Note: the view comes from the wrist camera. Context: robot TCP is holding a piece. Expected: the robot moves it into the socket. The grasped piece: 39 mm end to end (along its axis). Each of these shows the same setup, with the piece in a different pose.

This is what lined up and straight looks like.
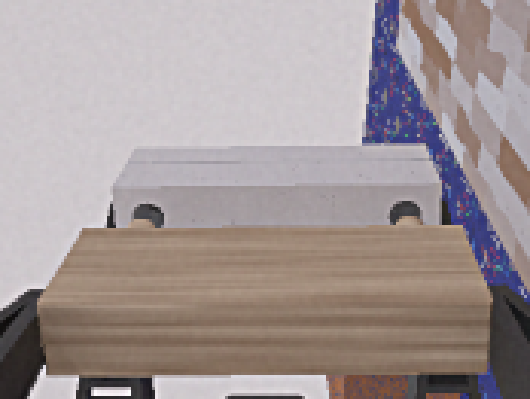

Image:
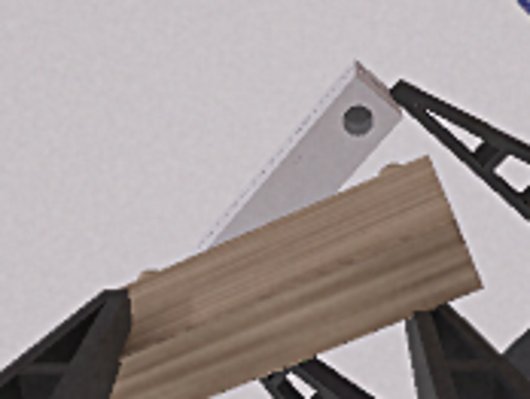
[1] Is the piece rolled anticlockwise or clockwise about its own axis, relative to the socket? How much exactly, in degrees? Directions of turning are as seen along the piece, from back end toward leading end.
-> clockwise, 25 deg

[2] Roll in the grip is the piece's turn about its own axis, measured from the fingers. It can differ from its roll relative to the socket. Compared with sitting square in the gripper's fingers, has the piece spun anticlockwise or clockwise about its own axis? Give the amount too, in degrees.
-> anticlockwise, 24 deg

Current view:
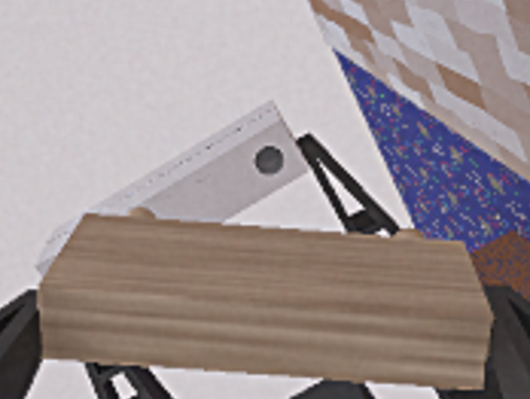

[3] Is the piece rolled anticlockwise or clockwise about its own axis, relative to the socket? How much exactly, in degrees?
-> clockwise, 34 deg

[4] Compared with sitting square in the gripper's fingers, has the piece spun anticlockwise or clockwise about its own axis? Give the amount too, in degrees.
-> clockwise, 5 deg

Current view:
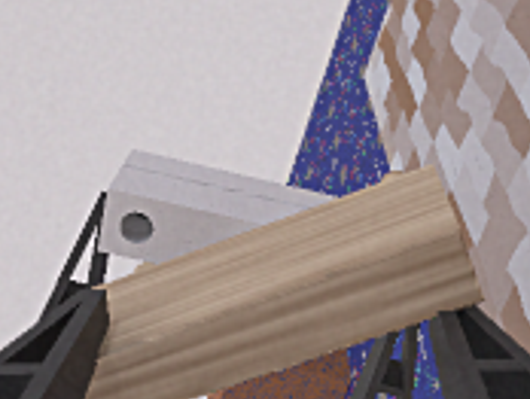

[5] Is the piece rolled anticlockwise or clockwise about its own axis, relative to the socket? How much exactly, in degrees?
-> anticlockwise, 35 deg

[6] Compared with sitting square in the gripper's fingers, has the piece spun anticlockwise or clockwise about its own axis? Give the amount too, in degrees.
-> anticlockwise, 21 deg

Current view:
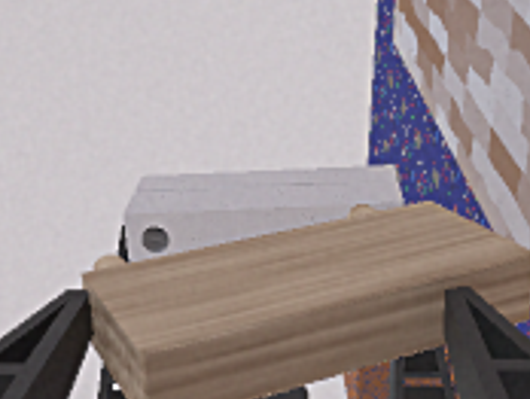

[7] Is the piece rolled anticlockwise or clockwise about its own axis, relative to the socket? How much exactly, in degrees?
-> clockwise, 2 deg

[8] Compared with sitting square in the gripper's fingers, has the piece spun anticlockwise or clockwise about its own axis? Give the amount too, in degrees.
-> 0 deg

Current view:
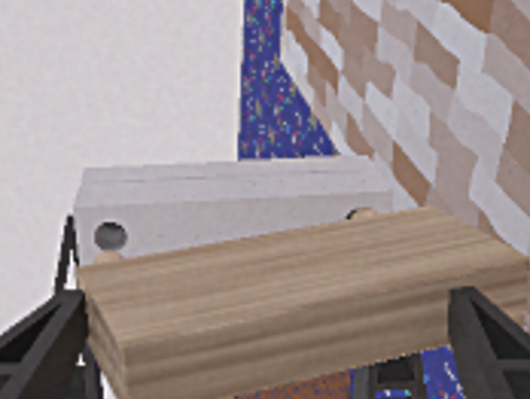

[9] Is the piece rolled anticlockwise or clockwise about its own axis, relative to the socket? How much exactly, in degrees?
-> 0 deg

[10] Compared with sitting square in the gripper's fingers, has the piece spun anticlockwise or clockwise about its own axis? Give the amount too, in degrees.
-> 0 deg

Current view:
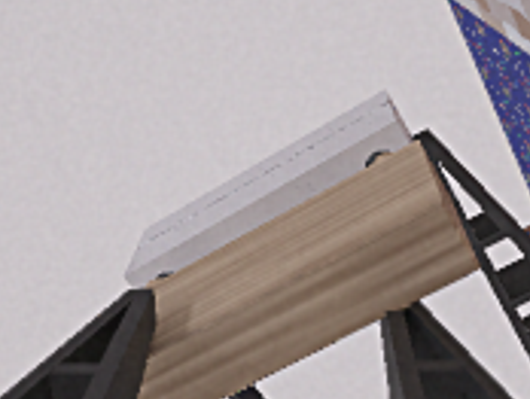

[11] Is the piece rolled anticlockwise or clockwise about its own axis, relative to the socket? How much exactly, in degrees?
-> clockwise, 1 deg

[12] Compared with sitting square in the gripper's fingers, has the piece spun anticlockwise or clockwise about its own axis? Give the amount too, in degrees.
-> anticlockwise, 29 deg

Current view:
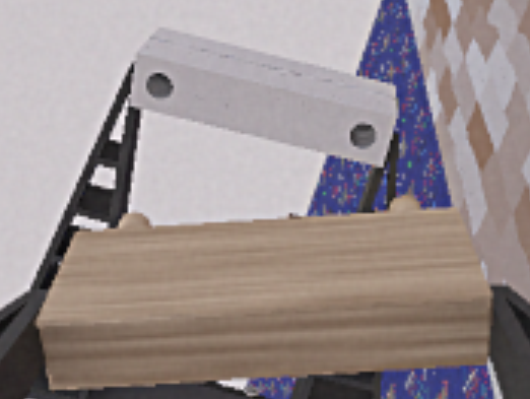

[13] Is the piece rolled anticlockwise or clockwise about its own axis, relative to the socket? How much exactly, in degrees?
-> anticlockwise, 16 deg

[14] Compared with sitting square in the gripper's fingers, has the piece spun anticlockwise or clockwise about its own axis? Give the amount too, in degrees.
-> anticlockwise, 2 deg
